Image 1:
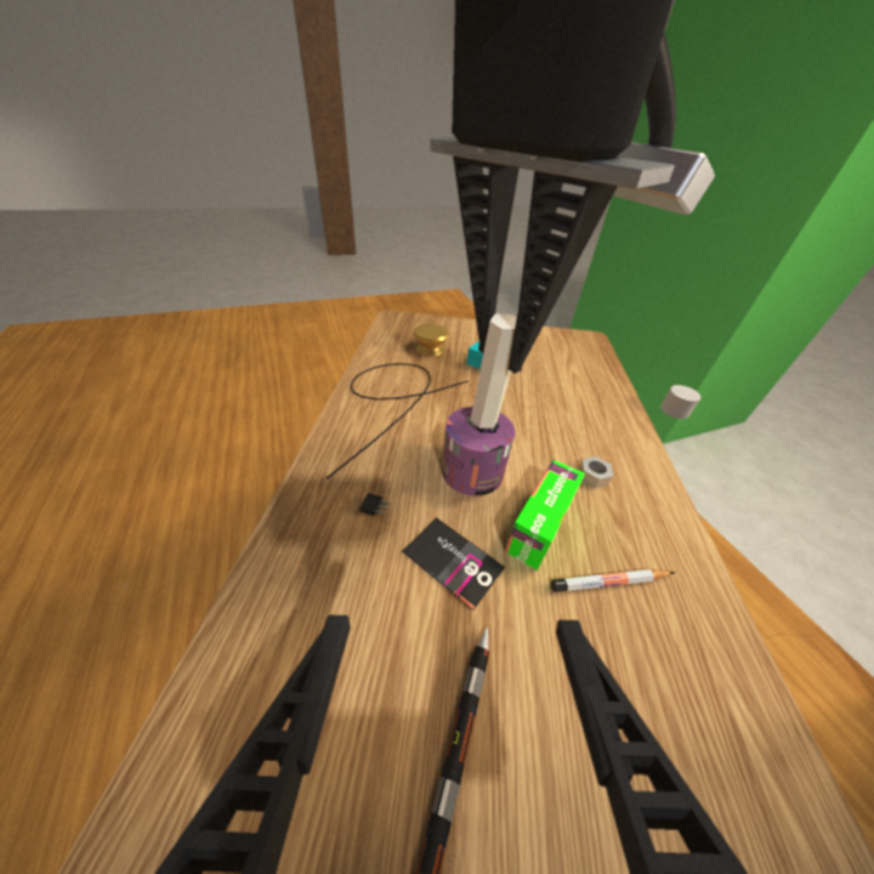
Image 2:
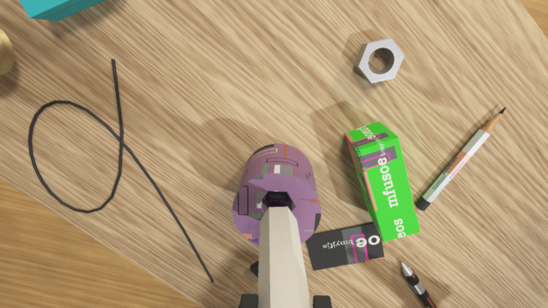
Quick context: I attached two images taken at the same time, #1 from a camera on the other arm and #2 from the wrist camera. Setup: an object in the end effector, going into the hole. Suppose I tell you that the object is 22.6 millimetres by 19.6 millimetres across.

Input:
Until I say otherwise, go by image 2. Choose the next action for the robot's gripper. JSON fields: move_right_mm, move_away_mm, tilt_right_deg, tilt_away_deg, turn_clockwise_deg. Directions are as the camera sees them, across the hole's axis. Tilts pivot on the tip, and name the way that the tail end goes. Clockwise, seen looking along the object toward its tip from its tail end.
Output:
{"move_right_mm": -1.4, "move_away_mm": -5.0, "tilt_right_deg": -3, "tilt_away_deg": -1, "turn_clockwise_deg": 3}
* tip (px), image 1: (484, 419)
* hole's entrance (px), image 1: (486, 425)
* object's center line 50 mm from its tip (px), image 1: (496, 368)
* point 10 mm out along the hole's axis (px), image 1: (487, 415)
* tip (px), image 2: (278, 220)
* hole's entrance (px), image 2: (276, 205)
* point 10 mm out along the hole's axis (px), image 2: (276, 214)
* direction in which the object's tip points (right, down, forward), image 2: [-0.02, -0.38, 0.93]
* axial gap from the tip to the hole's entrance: 8.9 mm
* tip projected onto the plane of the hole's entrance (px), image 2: (278, 212)
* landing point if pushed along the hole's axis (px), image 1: (482, 427)
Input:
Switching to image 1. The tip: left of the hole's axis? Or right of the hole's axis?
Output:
left
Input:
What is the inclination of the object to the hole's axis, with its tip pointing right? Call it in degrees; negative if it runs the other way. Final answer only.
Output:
-2
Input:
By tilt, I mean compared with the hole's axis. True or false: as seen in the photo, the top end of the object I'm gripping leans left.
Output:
False
